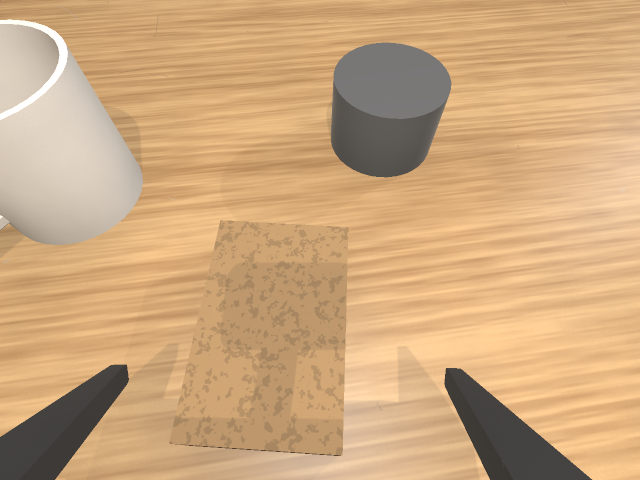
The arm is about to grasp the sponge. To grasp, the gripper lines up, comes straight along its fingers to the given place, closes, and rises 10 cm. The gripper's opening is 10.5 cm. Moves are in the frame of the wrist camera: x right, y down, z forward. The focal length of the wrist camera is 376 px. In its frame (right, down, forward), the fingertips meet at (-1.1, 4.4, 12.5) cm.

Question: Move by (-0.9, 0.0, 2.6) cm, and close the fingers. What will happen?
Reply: The fingers miss it, and close on air.

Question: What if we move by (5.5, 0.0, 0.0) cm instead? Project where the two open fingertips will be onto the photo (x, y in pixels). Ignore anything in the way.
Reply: (295, 372) and (612, 375)

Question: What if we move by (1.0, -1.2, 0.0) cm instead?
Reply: (159, 335) and (476, 338)

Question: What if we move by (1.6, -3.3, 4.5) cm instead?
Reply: (215, 263) and (448, 266)

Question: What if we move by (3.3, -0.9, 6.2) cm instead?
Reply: (257, 309) and (469, 311)
